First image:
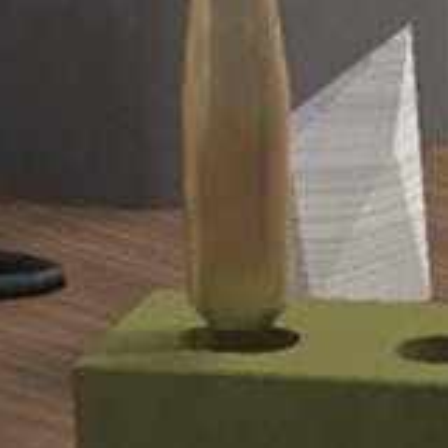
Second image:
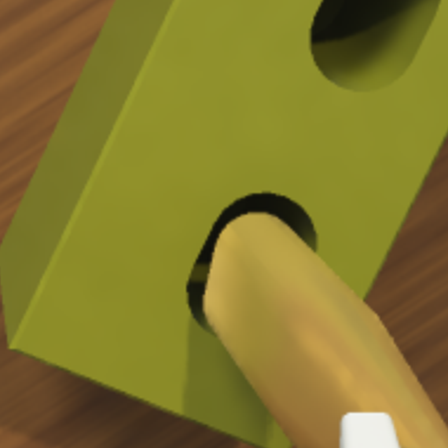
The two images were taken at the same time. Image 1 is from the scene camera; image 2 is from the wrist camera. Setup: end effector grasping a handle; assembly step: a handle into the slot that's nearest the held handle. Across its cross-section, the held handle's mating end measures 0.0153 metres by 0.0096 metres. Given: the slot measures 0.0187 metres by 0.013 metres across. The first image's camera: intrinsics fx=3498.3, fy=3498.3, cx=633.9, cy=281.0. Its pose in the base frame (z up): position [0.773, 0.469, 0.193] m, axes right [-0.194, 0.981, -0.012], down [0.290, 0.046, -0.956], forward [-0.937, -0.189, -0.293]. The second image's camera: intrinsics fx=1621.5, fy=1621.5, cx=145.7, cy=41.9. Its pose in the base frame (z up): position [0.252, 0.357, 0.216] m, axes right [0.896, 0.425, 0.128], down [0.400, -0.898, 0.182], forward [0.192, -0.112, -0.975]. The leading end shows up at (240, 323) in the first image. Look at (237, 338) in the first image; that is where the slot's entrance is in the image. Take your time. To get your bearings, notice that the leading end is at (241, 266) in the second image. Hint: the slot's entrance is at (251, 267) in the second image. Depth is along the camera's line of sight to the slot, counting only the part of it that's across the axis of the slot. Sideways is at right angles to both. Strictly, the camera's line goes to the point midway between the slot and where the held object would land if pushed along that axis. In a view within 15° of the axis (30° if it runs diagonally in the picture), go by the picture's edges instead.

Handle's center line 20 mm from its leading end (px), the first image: (237, 194)
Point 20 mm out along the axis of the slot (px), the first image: (231, 206)
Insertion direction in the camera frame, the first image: [0.01, 0.96, 0.29]
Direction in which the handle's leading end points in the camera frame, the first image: [-0.02, 0.94, 0.35]
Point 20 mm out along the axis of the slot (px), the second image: (288, 328)
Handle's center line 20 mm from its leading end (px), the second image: (288, 324)
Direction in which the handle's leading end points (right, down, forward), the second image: [-0.19, -0.17, 0.97]
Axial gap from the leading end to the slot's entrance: 1.7 mm
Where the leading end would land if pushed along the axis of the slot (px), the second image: (238, 262)
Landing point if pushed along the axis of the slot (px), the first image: (241, 335)
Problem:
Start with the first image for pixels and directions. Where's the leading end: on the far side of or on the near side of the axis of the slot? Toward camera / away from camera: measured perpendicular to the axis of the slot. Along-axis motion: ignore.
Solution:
Far side
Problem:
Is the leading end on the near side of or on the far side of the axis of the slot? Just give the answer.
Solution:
Far side
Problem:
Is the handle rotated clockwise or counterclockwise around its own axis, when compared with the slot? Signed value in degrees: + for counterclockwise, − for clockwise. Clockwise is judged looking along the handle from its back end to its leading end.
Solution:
13
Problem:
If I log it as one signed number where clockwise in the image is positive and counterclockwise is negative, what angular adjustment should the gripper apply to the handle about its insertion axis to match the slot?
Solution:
13°
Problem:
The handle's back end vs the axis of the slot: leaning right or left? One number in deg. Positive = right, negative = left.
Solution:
1
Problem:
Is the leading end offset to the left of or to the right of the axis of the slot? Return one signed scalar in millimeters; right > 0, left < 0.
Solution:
0.5
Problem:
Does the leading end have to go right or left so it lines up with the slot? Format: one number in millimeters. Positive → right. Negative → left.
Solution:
-0.5
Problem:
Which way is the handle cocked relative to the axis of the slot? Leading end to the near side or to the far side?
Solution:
Far side
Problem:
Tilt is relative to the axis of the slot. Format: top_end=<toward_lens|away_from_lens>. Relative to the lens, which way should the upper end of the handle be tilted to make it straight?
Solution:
top_end=away_from_lens
